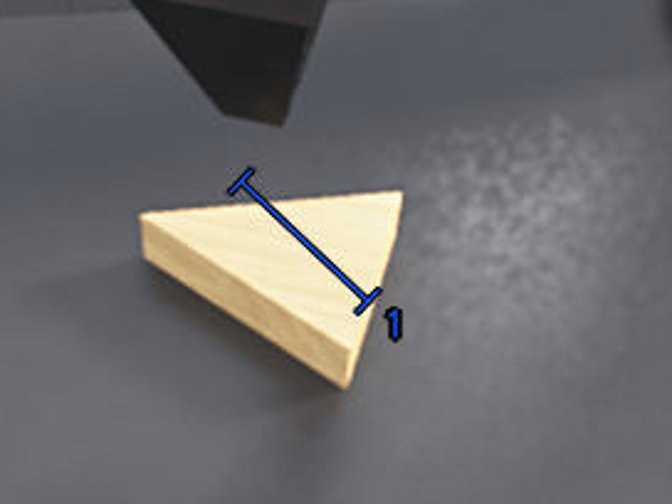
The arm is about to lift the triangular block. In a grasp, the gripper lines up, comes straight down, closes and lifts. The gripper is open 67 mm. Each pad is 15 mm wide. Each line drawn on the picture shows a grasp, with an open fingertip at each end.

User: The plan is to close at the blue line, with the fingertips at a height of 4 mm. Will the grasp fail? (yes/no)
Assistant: yes
